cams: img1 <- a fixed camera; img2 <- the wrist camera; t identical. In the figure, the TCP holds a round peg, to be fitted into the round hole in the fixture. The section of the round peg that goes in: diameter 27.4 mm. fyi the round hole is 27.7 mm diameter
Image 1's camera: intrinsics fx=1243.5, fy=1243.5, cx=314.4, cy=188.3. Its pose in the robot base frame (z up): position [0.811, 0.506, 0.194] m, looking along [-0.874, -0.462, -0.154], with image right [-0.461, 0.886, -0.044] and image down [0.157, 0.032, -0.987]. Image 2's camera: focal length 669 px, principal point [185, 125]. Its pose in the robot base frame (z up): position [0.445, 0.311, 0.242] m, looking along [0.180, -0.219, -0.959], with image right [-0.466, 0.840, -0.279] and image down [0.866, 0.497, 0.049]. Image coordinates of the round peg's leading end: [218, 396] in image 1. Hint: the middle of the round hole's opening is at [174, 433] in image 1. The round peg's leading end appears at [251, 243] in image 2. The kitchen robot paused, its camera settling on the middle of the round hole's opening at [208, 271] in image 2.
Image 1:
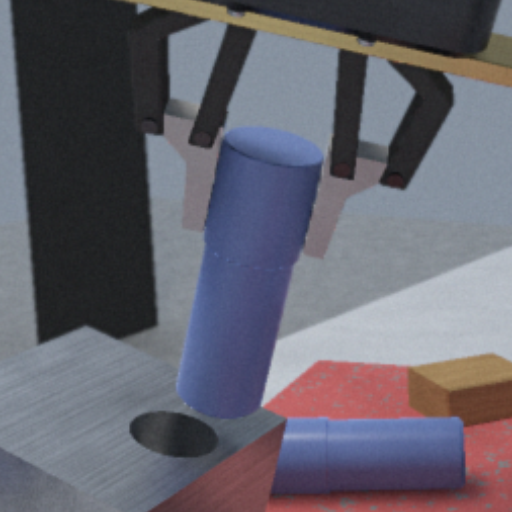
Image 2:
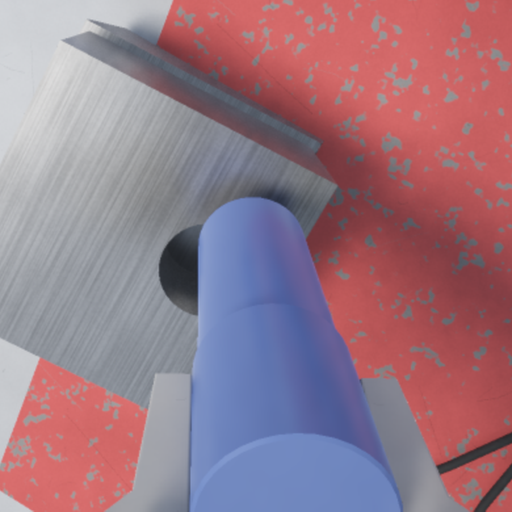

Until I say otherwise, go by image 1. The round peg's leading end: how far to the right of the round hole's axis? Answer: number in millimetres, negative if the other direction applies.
11
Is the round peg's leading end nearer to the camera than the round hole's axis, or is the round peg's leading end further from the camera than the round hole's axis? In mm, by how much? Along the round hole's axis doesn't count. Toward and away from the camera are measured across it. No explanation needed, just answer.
Further, 12 mm
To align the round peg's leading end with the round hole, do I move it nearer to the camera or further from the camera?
Nearer
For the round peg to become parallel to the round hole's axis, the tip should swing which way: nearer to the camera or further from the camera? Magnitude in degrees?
Nearer, 5°
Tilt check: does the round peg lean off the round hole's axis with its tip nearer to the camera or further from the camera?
Further
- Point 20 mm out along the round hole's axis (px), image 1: [186, 375]
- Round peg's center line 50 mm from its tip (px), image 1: [249, 255]
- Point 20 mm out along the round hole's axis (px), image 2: [209, 303]
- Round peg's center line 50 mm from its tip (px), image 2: [270, 363]
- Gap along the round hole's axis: 9 mm
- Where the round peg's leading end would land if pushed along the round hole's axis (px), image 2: [248, 231]
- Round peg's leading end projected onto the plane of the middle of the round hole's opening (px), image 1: [212, 423]
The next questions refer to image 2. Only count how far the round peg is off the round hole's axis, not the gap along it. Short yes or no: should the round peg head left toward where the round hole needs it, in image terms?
Yes
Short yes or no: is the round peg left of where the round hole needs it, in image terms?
No
